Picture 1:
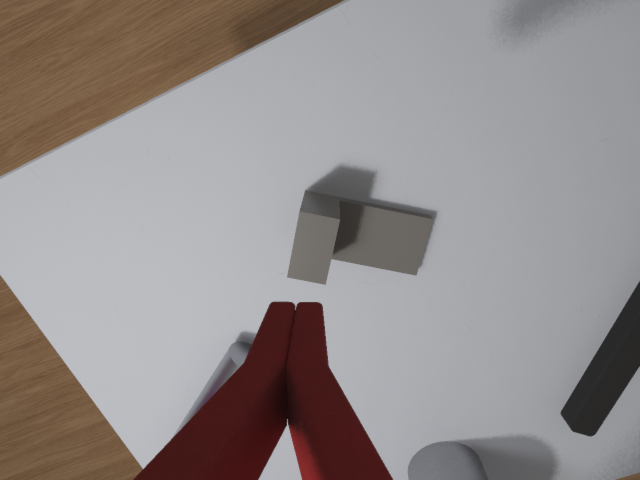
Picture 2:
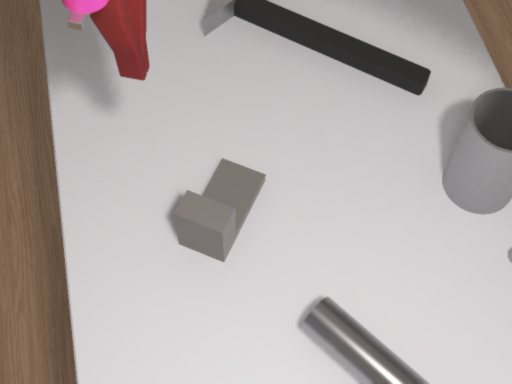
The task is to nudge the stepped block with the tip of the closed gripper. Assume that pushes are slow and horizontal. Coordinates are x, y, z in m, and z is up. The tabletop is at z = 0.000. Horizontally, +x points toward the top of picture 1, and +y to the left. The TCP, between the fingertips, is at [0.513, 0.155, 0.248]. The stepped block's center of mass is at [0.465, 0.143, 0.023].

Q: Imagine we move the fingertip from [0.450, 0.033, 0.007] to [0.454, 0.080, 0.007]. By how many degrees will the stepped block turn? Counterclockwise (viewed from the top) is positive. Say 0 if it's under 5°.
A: 0
